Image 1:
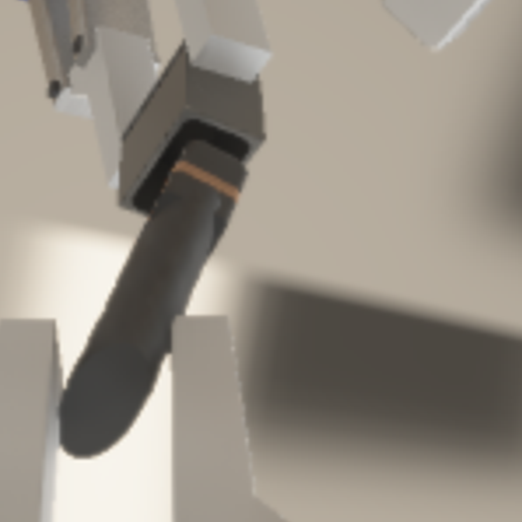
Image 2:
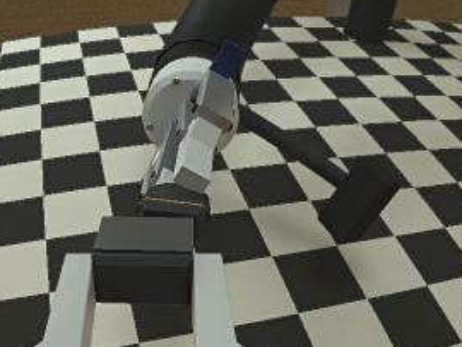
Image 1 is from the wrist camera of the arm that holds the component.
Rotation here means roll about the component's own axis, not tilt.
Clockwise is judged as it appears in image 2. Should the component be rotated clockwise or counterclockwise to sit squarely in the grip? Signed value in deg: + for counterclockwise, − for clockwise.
-24
